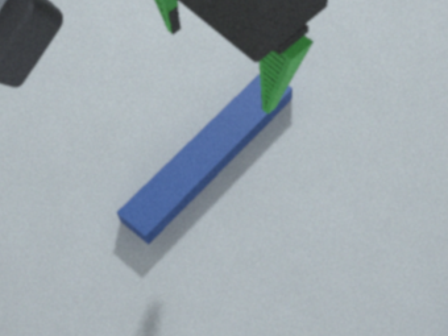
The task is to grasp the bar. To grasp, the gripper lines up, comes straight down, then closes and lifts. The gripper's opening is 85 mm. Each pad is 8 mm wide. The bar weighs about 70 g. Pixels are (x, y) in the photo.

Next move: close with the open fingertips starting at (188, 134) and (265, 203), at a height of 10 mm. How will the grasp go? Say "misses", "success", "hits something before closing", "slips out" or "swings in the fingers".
success
